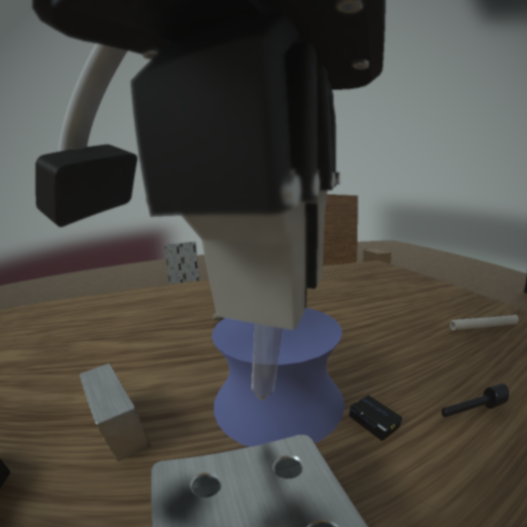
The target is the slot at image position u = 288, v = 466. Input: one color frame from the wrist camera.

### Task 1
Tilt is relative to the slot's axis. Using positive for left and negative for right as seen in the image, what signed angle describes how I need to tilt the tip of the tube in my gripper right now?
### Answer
-6.0°
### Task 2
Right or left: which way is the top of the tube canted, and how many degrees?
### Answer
Right, 6.0 degrees
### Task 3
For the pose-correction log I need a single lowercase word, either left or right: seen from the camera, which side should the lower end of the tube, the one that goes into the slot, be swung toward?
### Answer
right
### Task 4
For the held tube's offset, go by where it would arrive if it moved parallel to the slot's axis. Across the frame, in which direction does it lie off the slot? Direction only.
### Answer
left
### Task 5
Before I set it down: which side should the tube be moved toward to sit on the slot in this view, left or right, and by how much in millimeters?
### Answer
Right, 10 millimeters
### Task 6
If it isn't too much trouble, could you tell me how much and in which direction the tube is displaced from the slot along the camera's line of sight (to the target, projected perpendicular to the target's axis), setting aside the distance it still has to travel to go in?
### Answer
26 mm away from the camera
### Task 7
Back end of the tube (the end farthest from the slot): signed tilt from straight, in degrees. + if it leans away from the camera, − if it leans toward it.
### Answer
-15.0°
